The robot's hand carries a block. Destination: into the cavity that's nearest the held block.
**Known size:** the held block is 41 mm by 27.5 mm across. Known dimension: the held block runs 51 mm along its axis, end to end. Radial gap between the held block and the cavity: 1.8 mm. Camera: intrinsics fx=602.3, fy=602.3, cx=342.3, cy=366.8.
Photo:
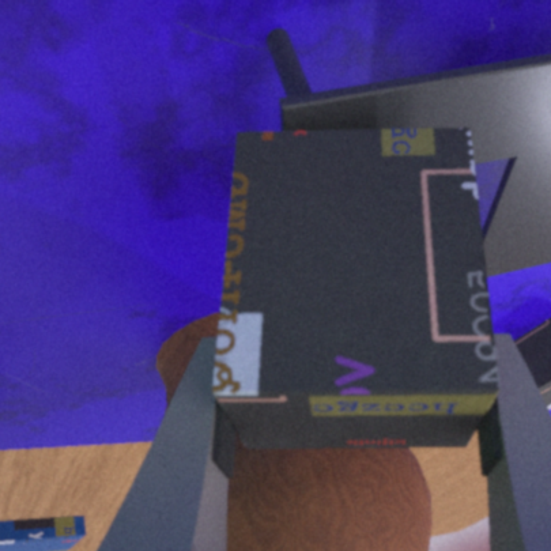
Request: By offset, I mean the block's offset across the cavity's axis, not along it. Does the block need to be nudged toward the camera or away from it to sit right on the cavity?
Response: Away from it

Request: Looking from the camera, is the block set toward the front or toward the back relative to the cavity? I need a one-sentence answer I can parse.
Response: It is set toward the front.

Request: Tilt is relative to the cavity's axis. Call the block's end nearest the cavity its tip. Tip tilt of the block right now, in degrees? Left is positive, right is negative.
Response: -17°

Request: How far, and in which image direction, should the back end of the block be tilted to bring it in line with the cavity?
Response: 17° to the right

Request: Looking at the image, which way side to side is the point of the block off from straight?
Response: Right

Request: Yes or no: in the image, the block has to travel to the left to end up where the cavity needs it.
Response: No

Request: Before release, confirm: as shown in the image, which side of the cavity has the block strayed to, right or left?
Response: Left

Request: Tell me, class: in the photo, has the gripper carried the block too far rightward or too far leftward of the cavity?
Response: It has carried it too far leftward.

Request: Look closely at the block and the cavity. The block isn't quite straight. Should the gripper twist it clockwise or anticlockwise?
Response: clockwise

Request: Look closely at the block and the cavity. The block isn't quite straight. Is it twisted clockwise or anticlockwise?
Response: anticlockwise
